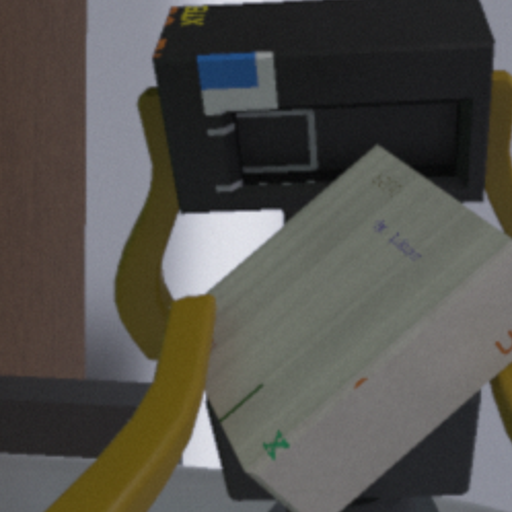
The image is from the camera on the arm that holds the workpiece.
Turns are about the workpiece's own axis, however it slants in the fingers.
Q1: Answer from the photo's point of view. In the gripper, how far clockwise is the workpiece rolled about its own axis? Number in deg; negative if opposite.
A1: -33
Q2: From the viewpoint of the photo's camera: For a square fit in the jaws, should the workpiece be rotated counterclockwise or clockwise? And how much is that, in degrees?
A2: 33° clockwise
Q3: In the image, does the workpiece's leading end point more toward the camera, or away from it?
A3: away
